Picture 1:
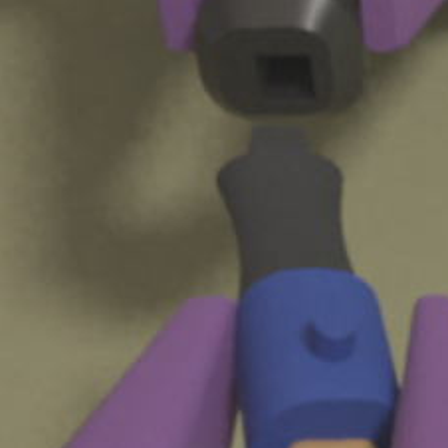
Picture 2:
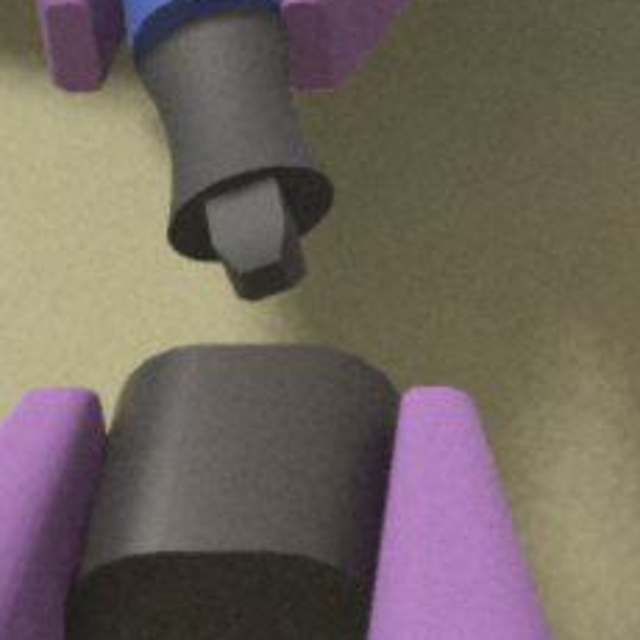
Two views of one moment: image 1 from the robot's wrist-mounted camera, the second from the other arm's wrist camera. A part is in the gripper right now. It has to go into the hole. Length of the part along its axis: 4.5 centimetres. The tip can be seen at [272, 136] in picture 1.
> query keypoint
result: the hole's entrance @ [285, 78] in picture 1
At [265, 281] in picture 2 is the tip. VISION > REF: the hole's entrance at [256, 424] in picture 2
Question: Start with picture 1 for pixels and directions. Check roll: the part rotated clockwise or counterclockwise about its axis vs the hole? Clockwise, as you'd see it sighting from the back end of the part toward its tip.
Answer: Clockwise
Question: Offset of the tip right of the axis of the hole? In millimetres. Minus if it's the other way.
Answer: 0.2
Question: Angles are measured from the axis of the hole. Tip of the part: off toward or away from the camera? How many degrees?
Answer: Away, 6°
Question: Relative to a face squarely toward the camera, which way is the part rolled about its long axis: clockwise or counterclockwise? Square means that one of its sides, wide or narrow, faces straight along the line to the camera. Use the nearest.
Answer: Clockwise
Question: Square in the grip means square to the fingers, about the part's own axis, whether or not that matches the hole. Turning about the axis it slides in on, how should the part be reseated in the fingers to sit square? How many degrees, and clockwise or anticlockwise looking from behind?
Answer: 13 degrees anticlockwise
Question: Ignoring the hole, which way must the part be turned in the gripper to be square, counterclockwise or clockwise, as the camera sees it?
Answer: It must be turned counterclockwise in the gripper.
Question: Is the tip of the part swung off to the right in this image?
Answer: No.
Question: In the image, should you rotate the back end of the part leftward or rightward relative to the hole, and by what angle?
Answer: Leftward, 14°
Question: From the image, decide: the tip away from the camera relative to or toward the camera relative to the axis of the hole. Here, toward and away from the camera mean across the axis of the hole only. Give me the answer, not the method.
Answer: Toward
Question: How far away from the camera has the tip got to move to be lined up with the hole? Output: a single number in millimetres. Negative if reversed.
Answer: 1.3
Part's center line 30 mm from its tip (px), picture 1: [318, 394]
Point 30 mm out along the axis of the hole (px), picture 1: [222, 318]
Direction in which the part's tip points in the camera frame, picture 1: [-0.25, -0.55, 0.80]
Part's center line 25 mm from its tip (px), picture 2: [211, 35]
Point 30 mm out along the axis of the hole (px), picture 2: [315, 93]
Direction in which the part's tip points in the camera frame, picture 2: [0.24, 0.56, -0.79]
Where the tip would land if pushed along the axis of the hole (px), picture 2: [242, 407]
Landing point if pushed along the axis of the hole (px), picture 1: [290, 66]
